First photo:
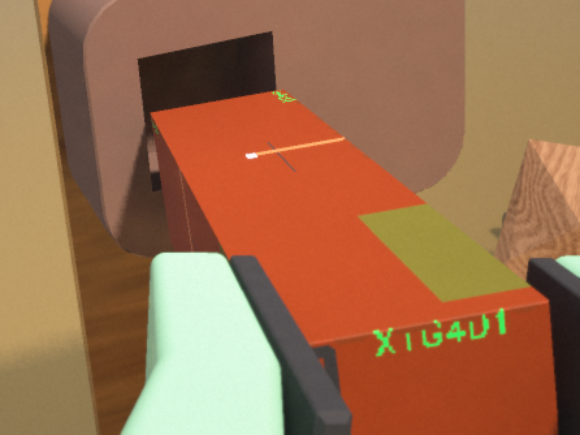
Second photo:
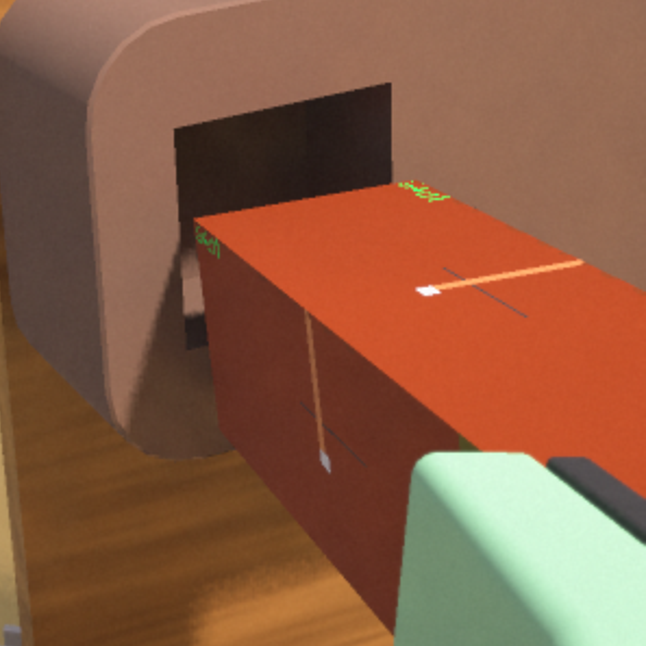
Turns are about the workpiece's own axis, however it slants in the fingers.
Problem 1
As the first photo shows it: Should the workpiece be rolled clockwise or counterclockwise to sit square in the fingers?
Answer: Clockwise
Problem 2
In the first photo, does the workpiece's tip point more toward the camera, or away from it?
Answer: Away
